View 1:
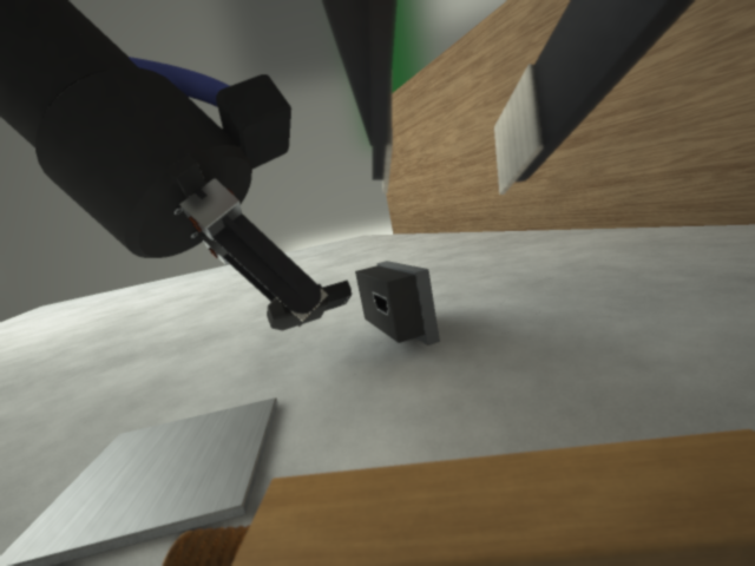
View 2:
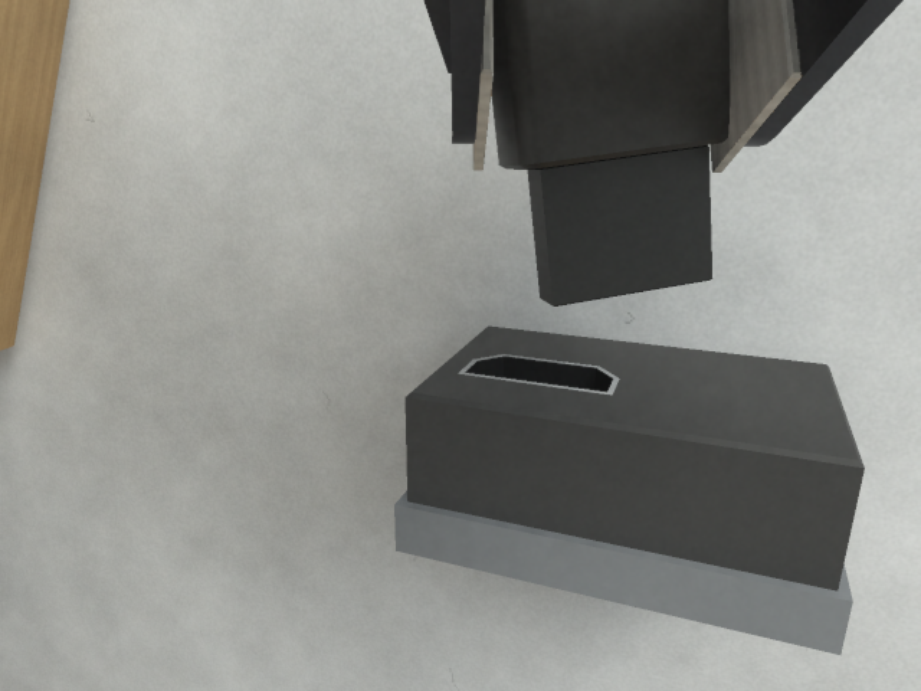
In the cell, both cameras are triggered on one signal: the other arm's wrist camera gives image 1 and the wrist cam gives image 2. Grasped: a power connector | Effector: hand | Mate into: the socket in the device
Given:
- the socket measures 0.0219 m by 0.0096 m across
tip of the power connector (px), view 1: (346, 293)
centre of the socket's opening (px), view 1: (380, 303)
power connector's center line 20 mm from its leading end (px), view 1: (315, 302)
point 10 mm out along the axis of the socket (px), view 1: (365, 308)
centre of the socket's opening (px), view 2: (541, 371)
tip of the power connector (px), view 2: (619, 287)
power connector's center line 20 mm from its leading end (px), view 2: (609, 128)
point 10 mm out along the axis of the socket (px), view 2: (544, 309)
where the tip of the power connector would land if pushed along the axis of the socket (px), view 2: (610, 403)
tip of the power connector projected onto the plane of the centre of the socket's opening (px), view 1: (371, 286)

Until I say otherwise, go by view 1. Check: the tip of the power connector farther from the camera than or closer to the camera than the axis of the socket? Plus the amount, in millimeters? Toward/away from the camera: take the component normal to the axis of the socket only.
9.4 mm farther

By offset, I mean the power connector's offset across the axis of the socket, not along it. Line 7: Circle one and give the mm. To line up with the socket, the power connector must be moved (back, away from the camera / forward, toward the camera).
Forward, toward the camera, 9.4 mm

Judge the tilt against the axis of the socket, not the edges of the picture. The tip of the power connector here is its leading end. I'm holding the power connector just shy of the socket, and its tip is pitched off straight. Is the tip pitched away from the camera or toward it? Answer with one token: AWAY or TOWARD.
AWAY

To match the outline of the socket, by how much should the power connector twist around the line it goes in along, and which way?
Clockwise, 32°.

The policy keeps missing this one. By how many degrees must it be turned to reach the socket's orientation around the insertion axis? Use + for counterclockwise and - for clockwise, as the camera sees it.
-32°

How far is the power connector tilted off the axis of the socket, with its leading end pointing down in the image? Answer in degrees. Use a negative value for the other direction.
-2

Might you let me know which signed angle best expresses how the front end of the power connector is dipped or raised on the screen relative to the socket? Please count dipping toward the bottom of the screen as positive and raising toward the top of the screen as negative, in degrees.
-2°

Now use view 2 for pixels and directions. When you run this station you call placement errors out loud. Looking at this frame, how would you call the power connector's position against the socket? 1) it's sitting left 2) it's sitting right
2

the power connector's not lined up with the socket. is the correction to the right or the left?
to the left
